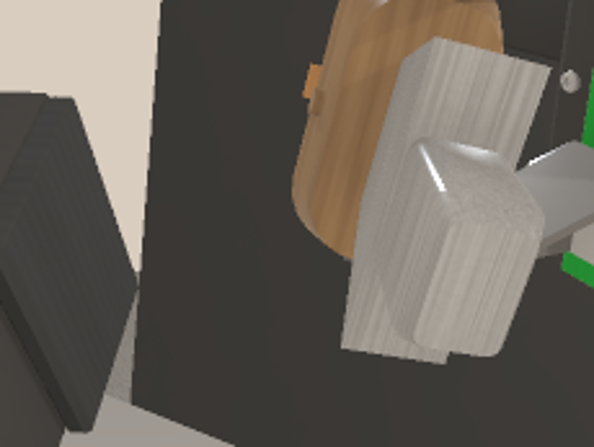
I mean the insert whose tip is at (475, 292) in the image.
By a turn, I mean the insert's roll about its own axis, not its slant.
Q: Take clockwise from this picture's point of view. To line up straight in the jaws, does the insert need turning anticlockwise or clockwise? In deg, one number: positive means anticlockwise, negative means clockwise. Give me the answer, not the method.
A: 16

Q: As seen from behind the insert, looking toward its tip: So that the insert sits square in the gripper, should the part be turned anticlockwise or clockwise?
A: Clockwise

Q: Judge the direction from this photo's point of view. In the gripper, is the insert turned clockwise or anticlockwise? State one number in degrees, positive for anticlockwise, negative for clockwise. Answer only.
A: -16
